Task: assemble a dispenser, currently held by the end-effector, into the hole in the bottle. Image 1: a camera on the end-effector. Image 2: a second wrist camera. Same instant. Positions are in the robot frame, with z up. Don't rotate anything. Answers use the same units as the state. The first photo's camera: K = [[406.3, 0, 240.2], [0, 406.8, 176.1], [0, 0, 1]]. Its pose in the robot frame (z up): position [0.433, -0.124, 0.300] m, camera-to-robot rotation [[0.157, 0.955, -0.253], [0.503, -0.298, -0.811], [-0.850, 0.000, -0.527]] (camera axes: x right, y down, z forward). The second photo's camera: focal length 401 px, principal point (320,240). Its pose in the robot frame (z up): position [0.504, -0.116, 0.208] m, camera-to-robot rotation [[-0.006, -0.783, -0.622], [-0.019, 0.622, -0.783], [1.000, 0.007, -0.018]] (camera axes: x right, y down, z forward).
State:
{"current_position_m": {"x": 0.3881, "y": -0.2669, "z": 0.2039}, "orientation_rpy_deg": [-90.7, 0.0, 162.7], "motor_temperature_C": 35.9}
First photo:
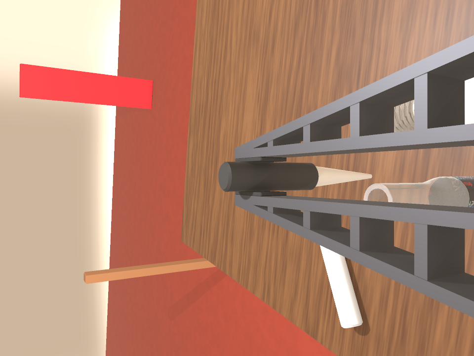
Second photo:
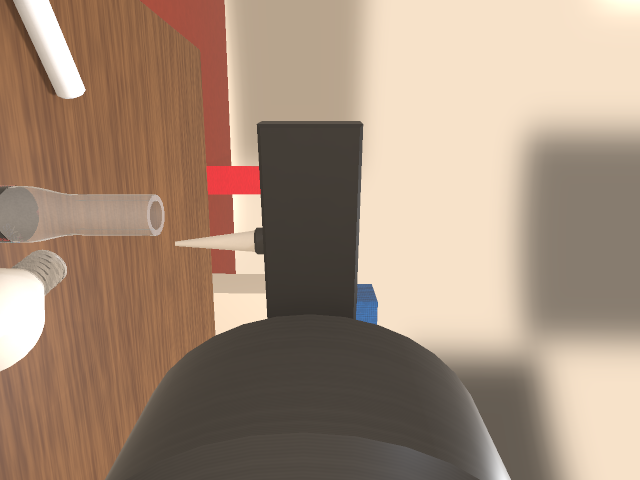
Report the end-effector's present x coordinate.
0.3881 m
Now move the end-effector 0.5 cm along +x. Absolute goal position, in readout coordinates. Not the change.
{"x": 0.3931, "y": -0.2669, "z": 0.2039}
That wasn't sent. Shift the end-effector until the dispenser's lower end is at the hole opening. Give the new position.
{"x": 0.3995, "y": -0.2726, "z": 0.1963}
